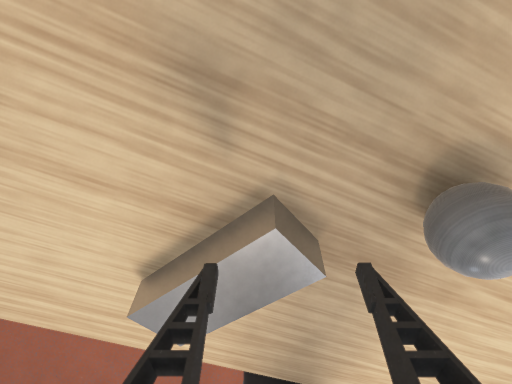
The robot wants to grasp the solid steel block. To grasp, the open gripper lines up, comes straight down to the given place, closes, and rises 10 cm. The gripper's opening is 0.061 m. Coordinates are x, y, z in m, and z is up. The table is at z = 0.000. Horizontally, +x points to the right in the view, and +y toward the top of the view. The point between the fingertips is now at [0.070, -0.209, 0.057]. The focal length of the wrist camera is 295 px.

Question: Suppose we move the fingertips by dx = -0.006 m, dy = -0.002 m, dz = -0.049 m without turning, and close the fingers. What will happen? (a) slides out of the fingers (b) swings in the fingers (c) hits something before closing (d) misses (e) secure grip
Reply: a
